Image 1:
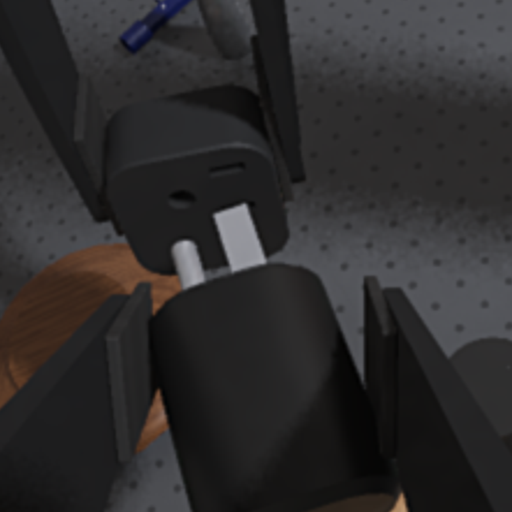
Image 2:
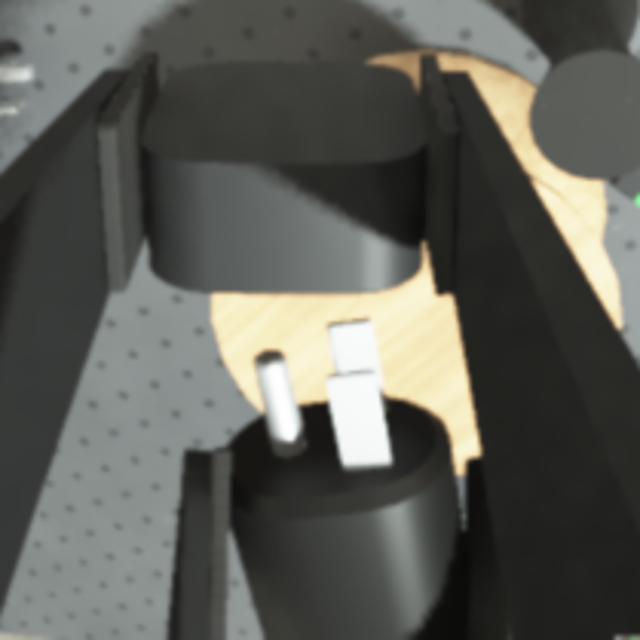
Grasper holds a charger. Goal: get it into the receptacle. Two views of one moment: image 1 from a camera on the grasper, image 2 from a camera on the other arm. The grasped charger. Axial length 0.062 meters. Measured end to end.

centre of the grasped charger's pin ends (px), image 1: (211, 237)
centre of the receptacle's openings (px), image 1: (208, 194)
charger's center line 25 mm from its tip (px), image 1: (245, 344)
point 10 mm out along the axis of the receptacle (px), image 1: (212, 231)
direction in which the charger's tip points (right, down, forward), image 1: [-0.31, -0.73, 0.62]
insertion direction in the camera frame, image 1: [-0.15, -0.74, 0.65]
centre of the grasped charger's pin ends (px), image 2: (311, 350)
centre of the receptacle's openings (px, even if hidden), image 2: (310, 249)
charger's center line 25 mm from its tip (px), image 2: (340, 486)
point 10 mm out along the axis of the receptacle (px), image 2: (310, 313)
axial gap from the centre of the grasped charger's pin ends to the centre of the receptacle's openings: 14 mm
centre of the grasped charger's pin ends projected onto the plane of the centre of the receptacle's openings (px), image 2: (310, 260)
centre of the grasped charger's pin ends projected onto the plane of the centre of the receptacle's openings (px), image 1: (206, 184)
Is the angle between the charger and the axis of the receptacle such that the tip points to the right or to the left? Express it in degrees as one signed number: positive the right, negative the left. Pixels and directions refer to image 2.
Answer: -9
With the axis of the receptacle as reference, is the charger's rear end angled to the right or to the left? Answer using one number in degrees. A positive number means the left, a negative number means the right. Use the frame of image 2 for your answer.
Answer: -9
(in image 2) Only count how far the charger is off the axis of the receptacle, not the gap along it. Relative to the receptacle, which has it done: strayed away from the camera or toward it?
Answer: toward
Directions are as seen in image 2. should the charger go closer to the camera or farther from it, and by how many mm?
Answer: farther from the camera, 3 mm
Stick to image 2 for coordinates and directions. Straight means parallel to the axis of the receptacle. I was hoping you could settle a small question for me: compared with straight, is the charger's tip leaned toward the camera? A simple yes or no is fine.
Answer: Yes
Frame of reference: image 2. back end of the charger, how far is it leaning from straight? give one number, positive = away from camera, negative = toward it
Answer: +2°
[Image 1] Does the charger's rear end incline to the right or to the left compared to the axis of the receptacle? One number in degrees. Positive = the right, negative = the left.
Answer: 9
